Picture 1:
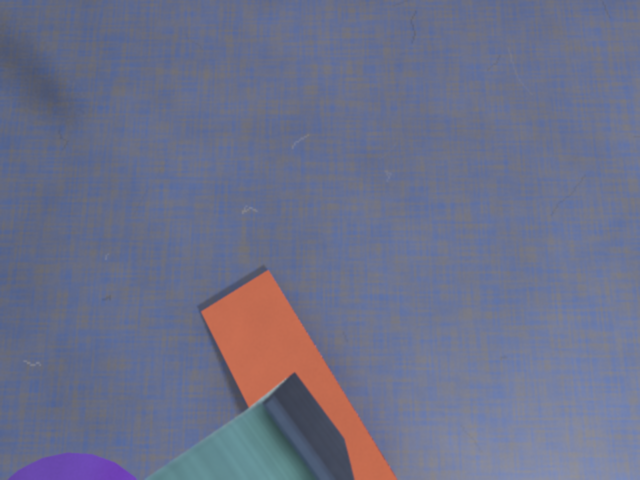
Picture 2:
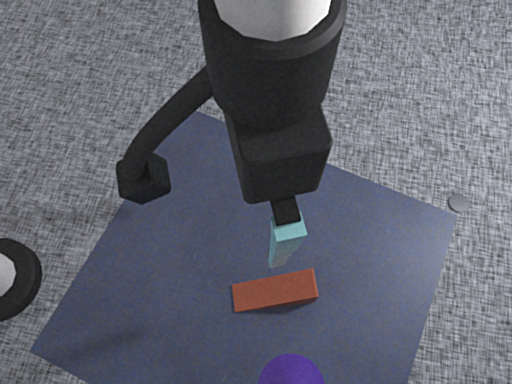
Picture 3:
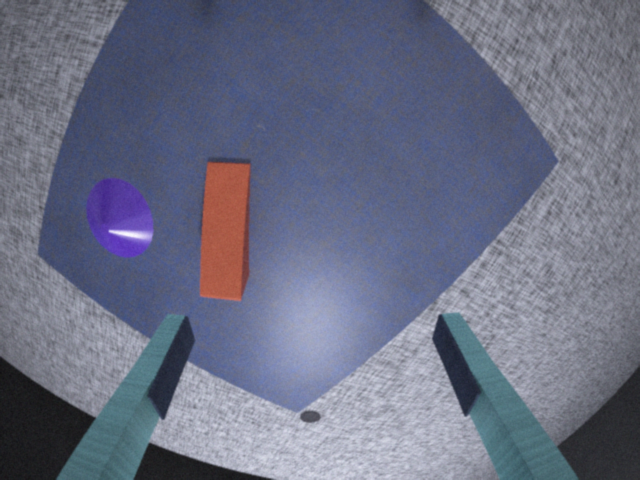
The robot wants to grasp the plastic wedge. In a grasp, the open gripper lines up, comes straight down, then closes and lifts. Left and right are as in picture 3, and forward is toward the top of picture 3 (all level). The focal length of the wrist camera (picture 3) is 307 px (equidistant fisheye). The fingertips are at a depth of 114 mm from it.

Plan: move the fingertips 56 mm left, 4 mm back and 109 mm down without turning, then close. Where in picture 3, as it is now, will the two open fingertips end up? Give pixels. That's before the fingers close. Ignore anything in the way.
(173, 232) and (302, 230)

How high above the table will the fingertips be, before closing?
6 mm

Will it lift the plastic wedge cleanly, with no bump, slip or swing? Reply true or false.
true
